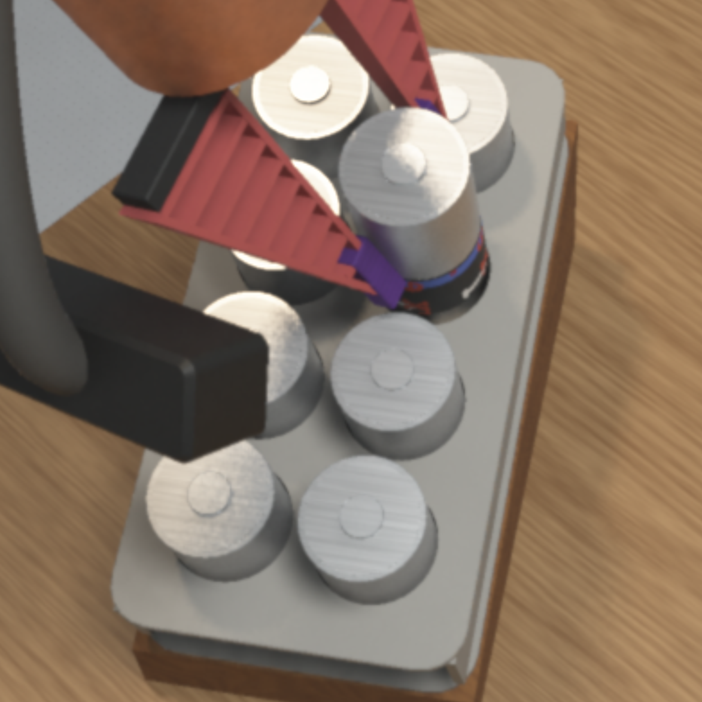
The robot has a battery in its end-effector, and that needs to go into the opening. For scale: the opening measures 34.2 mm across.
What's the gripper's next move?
It's lined up and straight, so slide it straight in.
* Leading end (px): x=429, y=260
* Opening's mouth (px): x=431, y=269
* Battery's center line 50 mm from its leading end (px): x=409, y=184
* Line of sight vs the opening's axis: 23°
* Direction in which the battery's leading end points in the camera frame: [0.03, 0.39, 0.92]
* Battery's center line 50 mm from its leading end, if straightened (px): x=410, y=184
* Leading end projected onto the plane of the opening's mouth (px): x=431, y=269
